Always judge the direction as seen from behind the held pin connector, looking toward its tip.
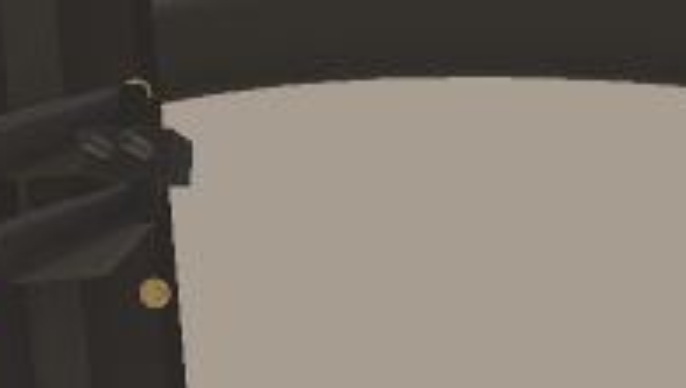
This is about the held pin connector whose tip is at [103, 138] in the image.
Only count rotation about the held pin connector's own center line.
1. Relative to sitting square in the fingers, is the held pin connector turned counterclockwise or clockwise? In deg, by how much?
counterclockwise, 7°
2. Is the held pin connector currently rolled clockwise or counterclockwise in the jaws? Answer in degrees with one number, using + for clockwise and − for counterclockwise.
-7
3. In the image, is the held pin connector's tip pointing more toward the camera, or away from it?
toward
